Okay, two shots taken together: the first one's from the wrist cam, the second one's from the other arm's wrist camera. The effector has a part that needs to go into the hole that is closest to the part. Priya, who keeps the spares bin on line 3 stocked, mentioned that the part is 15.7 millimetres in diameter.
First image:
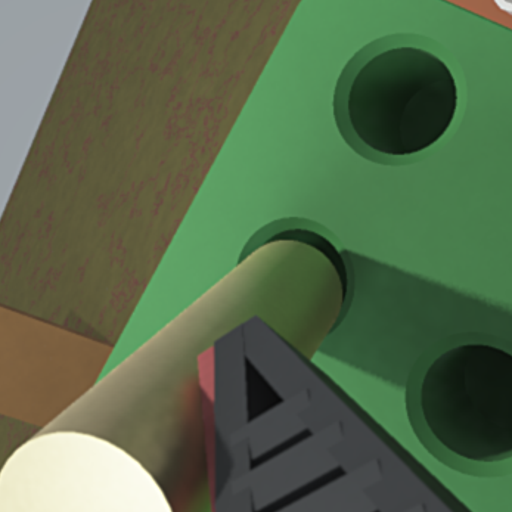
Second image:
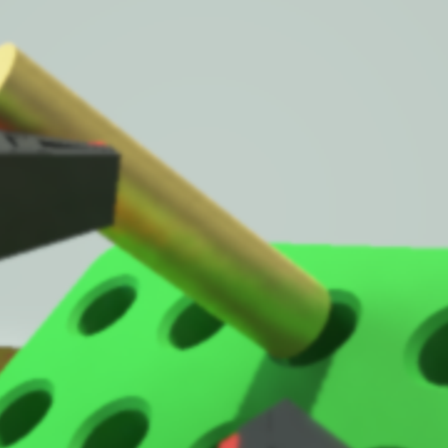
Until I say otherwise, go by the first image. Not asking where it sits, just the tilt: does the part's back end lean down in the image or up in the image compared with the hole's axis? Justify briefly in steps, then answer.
Tip at x=289, y=291
50 mm back along its center line: x=178, y=419
If it were straight, that would be at x=103, y=303
The difference has a component of 117.7 px down in the image
At about 9.97 px/mm, that's 117.7 / 9.97 = 11.8 mm
Its back end leans asin(11.8 / 50) = 14° that way, so its tip points up in the image
Answer: Down
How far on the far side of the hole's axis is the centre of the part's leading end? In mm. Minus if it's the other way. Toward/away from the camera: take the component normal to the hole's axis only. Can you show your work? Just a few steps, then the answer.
The first image: tip at x=289, y=291, hole at x=292, y=280
The second image: tip at x=296, y=319, hole at x=313, y=327
Let g be the gap along the axis, d the offset away from the first image's camera, and s the offset downward in the first image
s ≈ 1.7 mm
In the first image it looks 0.6 mm out along the axis: 0.38 g + 0.93 d - 0.01 s = 0.6
In the second image it looks 2.9 mm out along the axis: 0.81 g + 0.55 d + 0.19 s = 2.9
Solving: g = 3.8 mm, d = -0.9 mm
Answer: -0.9
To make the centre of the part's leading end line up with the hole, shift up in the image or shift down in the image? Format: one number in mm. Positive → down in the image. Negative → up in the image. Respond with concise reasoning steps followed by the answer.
Tip at x=289, y=291, hole at x=292, y=280
Gap along the axis ≈ 3.7 mm
Pushed straight in, it lands at x=298, y=291
Its miss has a component of 10.9 px down in the image
Scale that way ≈ 6.55 px/mm
Offset = 10.9 / 6.55 = 1.7 mm
Answer: -1.7
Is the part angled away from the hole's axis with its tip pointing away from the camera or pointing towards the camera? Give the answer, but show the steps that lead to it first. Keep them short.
Tip at x=289, y=291
50 mm back along its center line: x=178, y=419
If it were straight, that would be at x=103, y=303
The difference has a component of 59.0 px towards the camera
At about 8.37 px/mm, that's 59.0 / 8.37 = 7.0 mm
Its back end leans asin(7.0 / 50) = 8° that way, so its tip points away from the camera
Answer: Away
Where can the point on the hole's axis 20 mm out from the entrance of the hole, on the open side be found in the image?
x=236, y=282
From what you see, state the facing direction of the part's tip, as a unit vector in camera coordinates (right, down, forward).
[0.38, -0.16, 0.91]
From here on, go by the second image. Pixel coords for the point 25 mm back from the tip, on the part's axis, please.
x=200, y=248
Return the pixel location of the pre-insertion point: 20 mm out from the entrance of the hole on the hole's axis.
x=261, y=249
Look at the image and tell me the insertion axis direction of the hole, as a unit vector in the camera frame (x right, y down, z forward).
[0.50, 0.73, 0.46]
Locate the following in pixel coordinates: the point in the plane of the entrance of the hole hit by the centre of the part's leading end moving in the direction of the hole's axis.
x=305, y=333
